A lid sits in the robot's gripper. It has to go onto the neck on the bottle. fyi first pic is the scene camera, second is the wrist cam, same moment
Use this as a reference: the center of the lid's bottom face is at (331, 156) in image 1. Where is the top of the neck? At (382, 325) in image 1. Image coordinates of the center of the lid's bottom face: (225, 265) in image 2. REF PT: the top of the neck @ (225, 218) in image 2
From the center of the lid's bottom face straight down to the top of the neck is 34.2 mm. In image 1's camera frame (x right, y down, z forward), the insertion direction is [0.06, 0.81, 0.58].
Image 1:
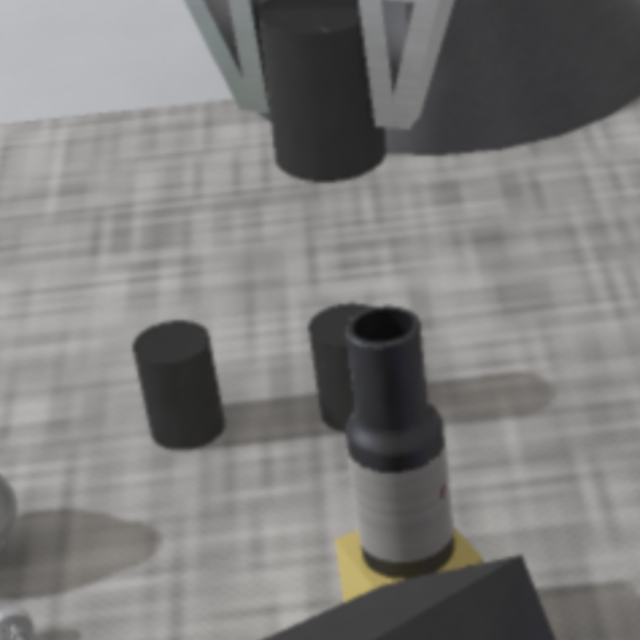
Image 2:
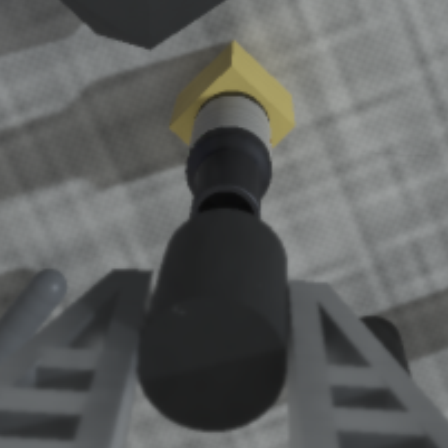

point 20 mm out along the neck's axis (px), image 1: (370, 212)
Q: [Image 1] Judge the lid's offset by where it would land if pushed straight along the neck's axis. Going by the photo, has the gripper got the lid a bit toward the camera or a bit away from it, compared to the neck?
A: A bit toward the camera, 8.0 mm.
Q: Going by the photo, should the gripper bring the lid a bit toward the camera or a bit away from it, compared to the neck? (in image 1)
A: A bit away from the camera, 8.0 mm.
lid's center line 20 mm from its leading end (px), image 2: (213, 354)
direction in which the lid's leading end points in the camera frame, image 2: [0.01, -0.24, 0.97]
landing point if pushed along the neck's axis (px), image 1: (356, 357)
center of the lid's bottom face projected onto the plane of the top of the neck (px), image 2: (232, 165)
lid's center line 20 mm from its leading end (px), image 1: (319, 23)
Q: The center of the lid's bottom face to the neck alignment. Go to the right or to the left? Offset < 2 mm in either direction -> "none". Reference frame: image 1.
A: right
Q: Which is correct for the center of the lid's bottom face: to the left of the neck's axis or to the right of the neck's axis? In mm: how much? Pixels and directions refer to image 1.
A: left, 4.6 mm
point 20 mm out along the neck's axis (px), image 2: (220, 277)
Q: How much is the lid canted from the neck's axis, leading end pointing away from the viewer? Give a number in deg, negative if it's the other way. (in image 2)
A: 0
